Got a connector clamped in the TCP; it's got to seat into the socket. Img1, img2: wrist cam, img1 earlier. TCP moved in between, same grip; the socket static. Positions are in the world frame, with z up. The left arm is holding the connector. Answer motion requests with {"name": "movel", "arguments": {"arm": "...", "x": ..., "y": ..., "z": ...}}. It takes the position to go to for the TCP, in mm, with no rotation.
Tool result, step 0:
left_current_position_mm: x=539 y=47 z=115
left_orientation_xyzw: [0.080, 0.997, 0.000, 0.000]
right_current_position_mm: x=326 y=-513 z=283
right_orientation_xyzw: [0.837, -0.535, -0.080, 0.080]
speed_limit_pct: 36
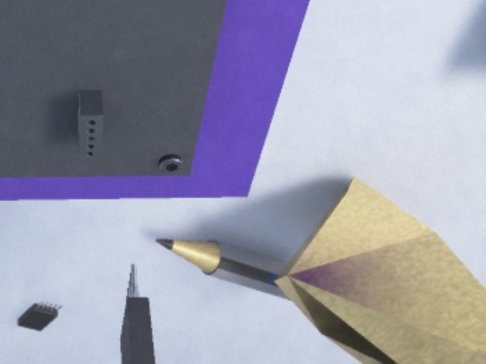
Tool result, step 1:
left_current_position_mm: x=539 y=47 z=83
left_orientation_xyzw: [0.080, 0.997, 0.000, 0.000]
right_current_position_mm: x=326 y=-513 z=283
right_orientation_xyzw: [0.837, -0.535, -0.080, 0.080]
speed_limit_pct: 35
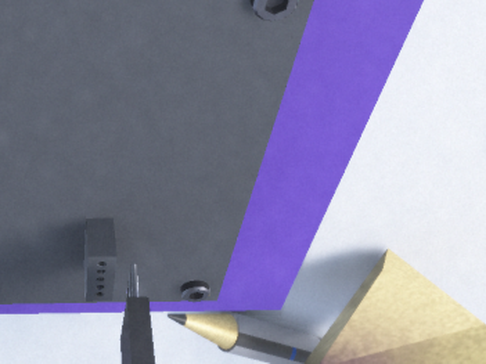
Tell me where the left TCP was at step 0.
x=539 y=47 z=115
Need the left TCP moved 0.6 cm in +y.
{"name": "movel", "arguments": {"arm": "left", "x": 539, "y": 53, "z": 83}}
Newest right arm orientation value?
[0.837, -0.535, -0.080, 0.080]
